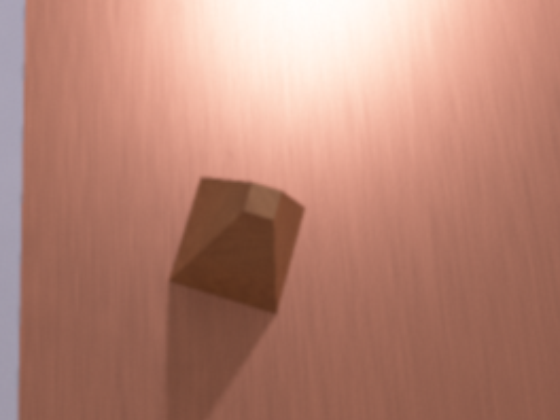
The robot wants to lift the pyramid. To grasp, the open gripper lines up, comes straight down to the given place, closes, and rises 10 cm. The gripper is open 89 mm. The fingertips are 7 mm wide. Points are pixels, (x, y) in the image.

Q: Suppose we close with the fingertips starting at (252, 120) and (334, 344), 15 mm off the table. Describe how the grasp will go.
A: It slips out as the fingers close.
